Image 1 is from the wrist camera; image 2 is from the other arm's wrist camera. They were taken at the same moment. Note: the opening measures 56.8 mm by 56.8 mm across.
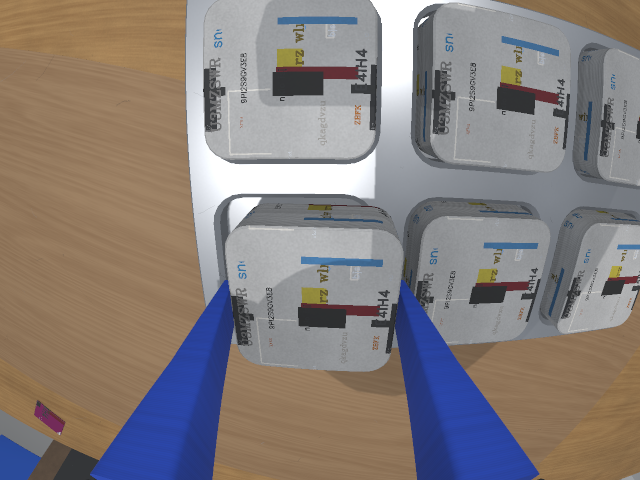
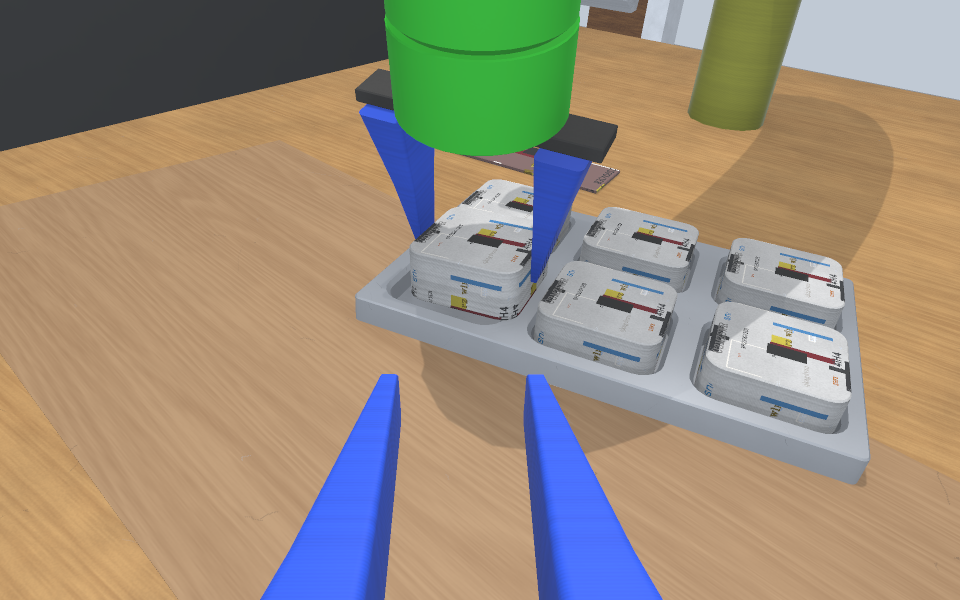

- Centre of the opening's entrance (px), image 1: (294, 270)
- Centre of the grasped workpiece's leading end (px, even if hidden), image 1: (318, 272)
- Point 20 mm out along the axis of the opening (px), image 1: (288, 296)
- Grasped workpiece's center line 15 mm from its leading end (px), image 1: (315, 292)
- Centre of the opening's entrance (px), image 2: (462, 280)
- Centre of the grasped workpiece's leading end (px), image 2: (481, 282)
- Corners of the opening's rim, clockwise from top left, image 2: (382, 292), (436, 242), (536, 270), (493, 327)
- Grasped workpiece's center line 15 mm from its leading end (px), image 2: (481, 255)
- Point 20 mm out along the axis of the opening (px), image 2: (465, 244)
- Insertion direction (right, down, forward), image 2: [-0.07, 0.84, 0.54]
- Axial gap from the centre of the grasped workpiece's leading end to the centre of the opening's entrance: 0.20 cm
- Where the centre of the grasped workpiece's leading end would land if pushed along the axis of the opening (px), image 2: (480, 285)
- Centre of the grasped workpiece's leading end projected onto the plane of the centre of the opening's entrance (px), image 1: (318, 270)
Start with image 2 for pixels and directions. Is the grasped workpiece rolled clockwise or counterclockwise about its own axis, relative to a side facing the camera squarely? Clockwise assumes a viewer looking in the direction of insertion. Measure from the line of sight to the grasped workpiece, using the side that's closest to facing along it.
Clockwise
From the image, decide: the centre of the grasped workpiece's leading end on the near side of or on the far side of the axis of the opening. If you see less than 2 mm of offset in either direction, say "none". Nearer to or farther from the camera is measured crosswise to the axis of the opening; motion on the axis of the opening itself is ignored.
Near side
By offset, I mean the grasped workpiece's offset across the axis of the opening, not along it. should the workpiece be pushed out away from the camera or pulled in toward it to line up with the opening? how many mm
pushed out away from the camera, 3.2 mm
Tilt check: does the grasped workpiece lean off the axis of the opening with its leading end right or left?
Right
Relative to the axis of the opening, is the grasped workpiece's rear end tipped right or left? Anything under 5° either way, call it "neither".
neither
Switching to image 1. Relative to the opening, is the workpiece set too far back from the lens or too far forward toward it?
Too far forward toward the lens, 1.5 mm.
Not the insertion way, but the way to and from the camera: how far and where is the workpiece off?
1.5 mm too close to the camera
